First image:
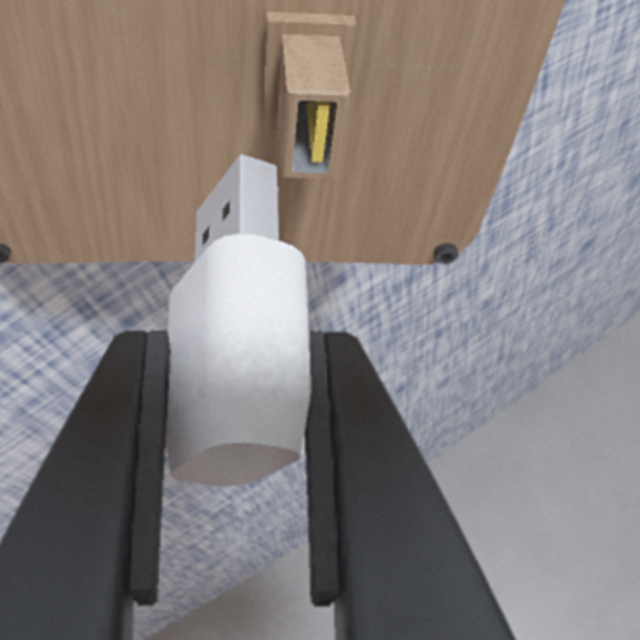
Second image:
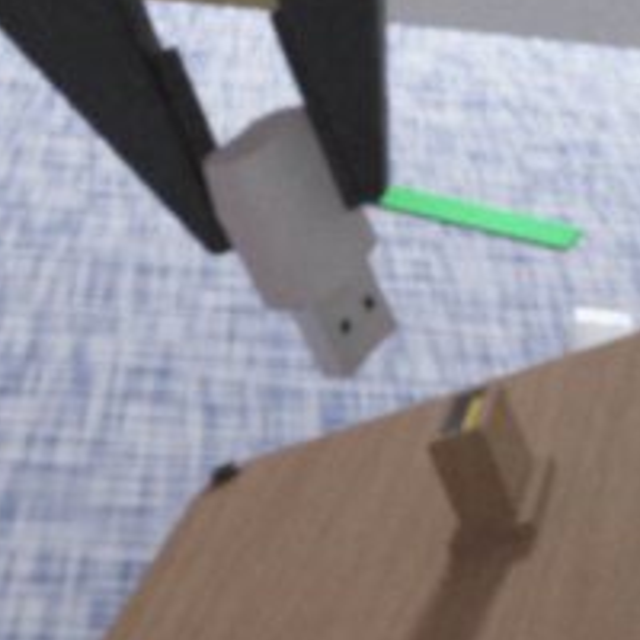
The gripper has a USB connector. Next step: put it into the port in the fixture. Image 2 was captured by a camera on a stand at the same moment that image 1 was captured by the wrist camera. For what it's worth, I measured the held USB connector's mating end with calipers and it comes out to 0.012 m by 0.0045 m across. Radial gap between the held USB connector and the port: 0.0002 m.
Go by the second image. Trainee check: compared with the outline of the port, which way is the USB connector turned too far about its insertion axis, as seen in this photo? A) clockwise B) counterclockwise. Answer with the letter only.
A
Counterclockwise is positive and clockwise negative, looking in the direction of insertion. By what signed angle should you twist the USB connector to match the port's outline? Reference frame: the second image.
+26°
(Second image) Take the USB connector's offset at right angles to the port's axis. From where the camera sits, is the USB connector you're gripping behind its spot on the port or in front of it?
Behind
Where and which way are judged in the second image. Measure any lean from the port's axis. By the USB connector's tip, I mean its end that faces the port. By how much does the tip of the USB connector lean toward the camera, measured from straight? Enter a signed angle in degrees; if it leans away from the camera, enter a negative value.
-6°
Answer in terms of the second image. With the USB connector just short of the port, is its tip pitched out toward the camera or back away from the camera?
Back away from the camera
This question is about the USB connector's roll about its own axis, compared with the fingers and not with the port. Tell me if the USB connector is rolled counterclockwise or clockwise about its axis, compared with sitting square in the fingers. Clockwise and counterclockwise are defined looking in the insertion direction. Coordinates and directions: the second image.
clockwise
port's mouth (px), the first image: (313, 138)
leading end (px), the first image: (234, 188)
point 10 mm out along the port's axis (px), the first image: (319, 193)
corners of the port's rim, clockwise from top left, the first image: (298, 100), (337, 101), (328, 173), (292, 172)
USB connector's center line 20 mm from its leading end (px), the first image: (233, 345)
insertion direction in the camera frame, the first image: [0.01, -0.89, 0.45]
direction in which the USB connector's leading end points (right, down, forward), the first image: [0.01, -0.94, 0.34]
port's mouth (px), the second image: (463, 410)
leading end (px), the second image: (362, 352)
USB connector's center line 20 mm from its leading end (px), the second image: (298, 221)
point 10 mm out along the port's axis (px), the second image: (434, 342)
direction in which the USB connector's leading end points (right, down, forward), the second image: [0.34, 0.88, 0.32]
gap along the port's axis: 11.2 mm
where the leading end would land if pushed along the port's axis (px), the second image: (394, 428)
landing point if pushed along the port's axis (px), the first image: (235, 127)
